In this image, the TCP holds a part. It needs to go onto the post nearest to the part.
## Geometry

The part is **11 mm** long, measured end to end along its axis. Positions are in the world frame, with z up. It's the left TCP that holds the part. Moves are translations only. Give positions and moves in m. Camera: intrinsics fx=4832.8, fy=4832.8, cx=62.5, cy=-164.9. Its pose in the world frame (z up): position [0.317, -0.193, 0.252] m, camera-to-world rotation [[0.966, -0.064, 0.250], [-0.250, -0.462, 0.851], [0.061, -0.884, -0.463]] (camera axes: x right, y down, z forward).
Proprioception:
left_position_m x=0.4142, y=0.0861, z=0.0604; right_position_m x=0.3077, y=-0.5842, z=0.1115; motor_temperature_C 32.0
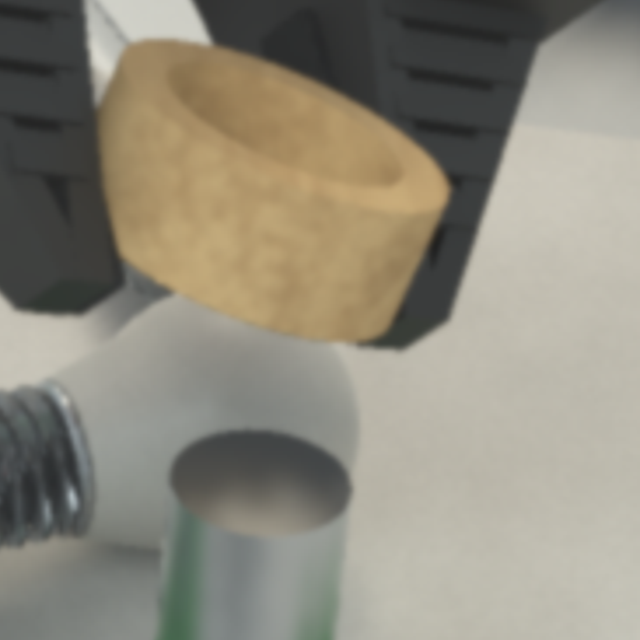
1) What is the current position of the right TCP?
x=0.3077, y=-0.5842, z=0.1115
